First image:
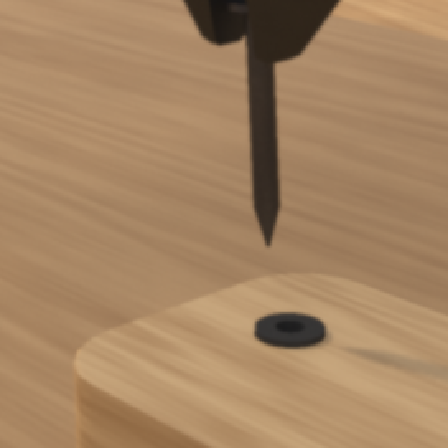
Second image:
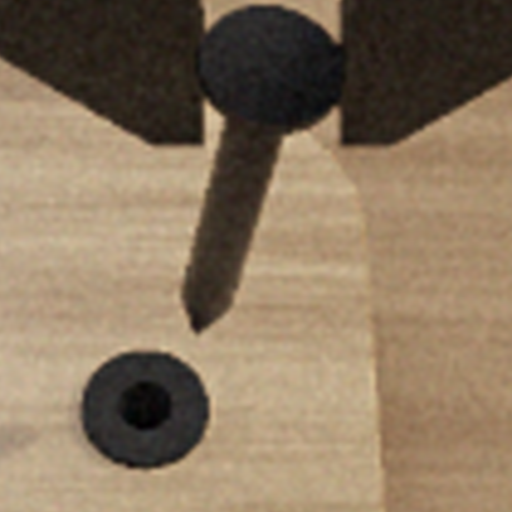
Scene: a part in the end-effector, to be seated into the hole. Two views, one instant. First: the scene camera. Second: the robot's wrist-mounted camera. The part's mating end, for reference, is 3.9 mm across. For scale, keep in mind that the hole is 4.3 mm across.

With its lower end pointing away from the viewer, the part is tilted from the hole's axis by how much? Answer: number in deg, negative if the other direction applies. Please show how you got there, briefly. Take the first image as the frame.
Lower end at (268, 246)
20 mm back along its center line: (262, 106)
If it were straight, that would be at (269, 109)
The difference has a component of 3.0 px away from the viewer
At about 1.97 px/mm, that's 3.0 / 1.97 = 1.5 mm
Its rear end leans asin(1.5 / 20) = 4° that way, so its lower end points toward the viewer
Answer: -4

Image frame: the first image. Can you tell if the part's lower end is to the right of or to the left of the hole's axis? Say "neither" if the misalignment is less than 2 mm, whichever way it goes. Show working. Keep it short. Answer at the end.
Lower end at (268, 246), hole at (289, 326)
Gap along the axis ≈ 11.1 mm
Pushed straight in, it lands at (268, 320)
Its miss has a component of 22.0 px to the left
Scale that way ≈ 7.09 px/mm
Offset = 22.0 / 7.09 = 3.1 mm
Answer: Left

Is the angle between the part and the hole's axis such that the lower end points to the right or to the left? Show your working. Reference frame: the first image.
Lower end at (268, 246)
20 mm back along its center line: (262, 106)
If it were straight, that would be at (269, 109)
The difference has a component of 6.6 px to the left
At about 7.29 px/mm, that's 6.6 / 7.29 = 0.9 mm
Its rear end leans asin(0.9 / 20) = 3° that way, so its lower end points to the right
Answer: Right

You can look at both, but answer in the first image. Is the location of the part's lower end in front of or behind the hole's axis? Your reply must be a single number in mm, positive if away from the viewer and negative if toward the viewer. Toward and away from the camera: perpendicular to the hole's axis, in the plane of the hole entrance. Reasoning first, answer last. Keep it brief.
The first image: lower end at (268, 246), hole at (289, 326)
The second image: lower end at (197, 332), hole at (145, 405)
Let g be the gap along the axis, d the offset away from the first image's camera, and s the offset to the right in the first image
s ≈ -3.1 mm
In the first image it looks 11.0 mm out along the axis: 0.92 g + 0.4 d = 11.0
In the second image it looks 5.6 mm out along the axis: 0.43 g - 0.62 d - 0.65 s = 5.6
Solving: g = 11.1 mm, d = 1.9 mm
Answer: +1.9
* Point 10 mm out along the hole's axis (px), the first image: (290, 259)
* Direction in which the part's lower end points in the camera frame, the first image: [0.06, 0.98, 0.18]
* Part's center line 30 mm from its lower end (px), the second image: (259, 109)
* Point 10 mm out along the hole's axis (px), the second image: (147, 347)
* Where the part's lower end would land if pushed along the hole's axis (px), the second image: (191, 397)

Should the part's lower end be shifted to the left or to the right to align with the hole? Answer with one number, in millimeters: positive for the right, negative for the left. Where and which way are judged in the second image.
-3.6

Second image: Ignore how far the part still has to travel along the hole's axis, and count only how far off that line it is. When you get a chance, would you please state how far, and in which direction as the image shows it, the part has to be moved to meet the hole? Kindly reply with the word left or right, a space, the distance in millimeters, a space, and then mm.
left 3.6 mm
